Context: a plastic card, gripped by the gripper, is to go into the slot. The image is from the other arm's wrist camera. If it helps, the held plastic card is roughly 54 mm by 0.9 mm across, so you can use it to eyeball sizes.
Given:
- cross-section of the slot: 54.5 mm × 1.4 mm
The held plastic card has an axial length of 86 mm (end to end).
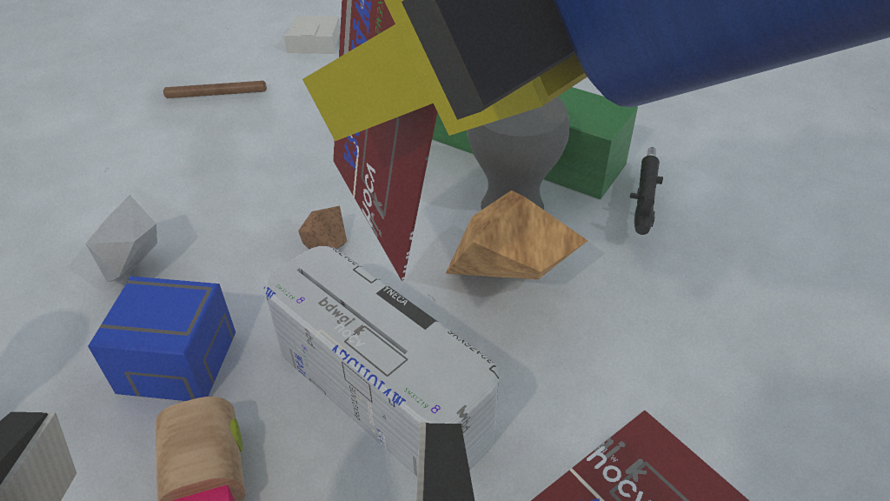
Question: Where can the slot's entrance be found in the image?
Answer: [349, 308]
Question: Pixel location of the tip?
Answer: [366, 217]
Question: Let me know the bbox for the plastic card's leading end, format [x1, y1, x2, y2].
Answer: [334, 163, 402, 277]
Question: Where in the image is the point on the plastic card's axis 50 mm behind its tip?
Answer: [380, 96]
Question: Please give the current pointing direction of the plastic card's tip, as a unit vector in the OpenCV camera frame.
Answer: [-0.16, 0.62, 0.77]
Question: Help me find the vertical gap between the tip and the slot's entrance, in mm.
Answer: 26 mm
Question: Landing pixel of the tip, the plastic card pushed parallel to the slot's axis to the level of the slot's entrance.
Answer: [373, 273]
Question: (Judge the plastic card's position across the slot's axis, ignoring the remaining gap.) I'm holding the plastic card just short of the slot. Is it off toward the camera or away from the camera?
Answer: It's off away from the camera.
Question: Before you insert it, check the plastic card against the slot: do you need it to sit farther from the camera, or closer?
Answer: Closer
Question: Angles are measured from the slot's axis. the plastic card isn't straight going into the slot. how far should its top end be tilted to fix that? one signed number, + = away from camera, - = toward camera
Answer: +9°
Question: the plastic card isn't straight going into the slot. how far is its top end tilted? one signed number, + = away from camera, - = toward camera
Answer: -9°
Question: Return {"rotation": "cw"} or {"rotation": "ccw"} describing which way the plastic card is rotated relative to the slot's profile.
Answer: {"rotation": "cw"}
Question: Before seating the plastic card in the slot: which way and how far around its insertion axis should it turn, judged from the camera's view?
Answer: counterclockwise 18°
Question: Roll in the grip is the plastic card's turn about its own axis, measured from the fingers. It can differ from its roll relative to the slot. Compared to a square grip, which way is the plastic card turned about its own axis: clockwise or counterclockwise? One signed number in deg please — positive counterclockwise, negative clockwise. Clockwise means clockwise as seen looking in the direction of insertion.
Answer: -19
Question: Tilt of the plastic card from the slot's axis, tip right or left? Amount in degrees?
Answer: Left, 8 degrees
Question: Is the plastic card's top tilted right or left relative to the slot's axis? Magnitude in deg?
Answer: Right, 8 degrees
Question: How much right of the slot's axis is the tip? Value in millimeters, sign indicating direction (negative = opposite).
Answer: 10
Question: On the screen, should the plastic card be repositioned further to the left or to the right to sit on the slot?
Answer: It should be repositioned further to the left.
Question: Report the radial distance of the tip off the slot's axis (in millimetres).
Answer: 17 mm
